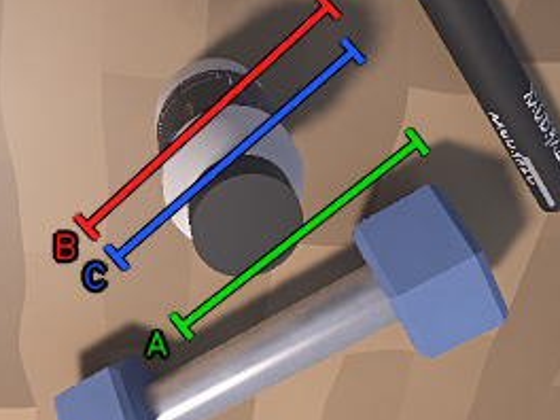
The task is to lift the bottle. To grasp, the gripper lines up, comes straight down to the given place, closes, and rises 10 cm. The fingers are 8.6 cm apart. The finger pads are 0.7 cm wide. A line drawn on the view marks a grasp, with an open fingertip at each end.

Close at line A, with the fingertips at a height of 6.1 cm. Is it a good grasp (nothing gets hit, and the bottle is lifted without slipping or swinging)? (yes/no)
no
